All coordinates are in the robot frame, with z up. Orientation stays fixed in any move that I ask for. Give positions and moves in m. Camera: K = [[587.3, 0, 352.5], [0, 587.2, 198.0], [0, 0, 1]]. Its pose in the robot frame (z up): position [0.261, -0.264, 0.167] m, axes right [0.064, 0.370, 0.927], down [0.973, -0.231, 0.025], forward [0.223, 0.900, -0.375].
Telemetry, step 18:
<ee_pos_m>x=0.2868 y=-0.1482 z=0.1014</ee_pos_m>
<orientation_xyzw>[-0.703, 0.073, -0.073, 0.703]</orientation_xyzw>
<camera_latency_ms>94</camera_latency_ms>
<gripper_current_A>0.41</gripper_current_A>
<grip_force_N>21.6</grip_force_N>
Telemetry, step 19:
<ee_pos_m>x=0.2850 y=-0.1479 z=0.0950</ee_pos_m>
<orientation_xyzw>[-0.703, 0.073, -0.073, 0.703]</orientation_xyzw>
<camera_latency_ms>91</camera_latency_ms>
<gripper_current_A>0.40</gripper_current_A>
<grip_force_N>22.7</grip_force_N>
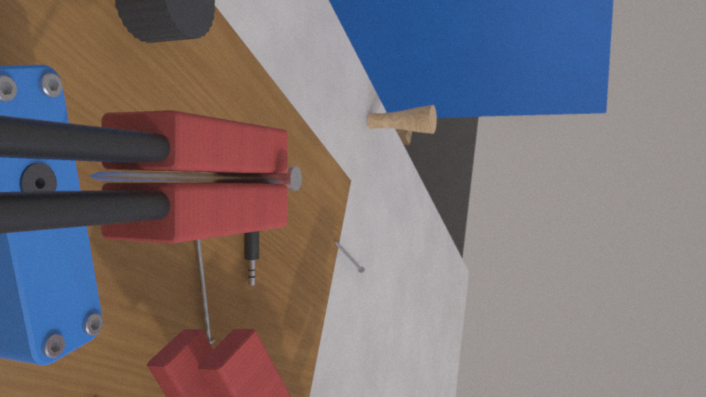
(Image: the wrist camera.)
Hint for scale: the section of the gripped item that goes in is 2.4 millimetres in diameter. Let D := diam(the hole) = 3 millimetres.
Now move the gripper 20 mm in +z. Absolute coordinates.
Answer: x=0.2850 y=-0.1479 z=0.1150
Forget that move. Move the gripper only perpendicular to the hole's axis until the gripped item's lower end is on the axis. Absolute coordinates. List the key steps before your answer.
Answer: Now at x=0.2850 y=-0.1479 z=0.0950
Move by x=0.0021 y=-0.0004 z=0.0000
x: 0.2850 + 0.0021 = 0.2871
y: -0.1479 - 0.0004 = -0.1483
z: 0.0950 + 0.0000 = 0.0950
=> x=0.2871 y=-0.1483 z=0.0950
